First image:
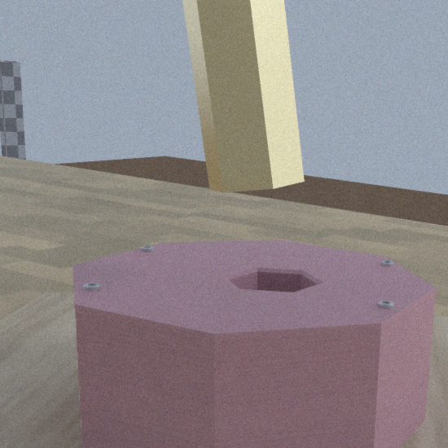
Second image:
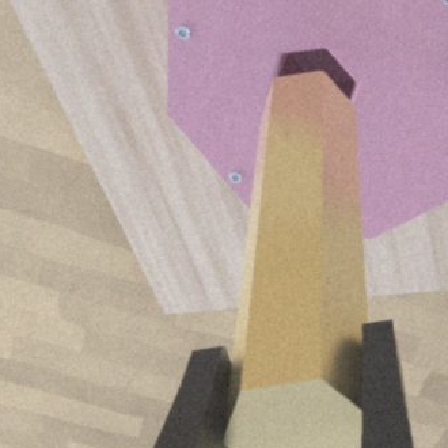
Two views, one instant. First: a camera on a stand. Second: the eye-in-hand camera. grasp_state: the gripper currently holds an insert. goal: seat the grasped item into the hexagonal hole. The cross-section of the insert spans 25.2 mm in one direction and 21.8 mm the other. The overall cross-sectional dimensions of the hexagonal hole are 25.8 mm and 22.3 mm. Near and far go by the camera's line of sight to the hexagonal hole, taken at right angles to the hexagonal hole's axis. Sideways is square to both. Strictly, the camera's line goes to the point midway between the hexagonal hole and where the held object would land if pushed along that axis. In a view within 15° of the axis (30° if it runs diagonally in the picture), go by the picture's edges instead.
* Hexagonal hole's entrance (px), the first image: (273, 279)
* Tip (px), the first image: (256, 185)
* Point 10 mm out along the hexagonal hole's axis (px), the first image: (274, 244)
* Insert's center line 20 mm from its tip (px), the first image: (246, 107)
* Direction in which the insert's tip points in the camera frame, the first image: [0.08, 0.96, 0.26]
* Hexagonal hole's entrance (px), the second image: (313, 90)
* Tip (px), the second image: (308, 114)
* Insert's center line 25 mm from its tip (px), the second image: (306, 162)
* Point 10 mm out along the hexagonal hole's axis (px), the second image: (307, 106)
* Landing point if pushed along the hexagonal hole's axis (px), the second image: (322, 70)
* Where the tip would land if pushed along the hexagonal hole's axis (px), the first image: (255, 283)

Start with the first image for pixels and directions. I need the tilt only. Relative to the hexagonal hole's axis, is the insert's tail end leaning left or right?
Left

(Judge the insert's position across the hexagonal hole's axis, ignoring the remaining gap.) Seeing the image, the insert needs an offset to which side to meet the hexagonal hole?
The right

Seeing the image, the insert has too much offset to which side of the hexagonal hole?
The left

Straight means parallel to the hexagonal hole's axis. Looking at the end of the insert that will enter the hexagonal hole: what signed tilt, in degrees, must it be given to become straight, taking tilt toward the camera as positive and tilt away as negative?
-2°

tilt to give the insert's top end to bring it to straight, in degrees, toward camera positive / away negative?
+2°

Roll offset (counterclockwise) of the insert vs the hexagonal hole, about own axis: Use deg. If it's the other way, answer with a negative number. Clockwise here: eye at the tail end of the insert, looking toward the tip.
-2

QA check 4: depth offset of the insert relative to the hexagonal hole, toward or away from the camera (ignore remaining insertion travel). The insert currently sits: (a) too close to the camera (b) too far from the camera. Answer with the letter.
a
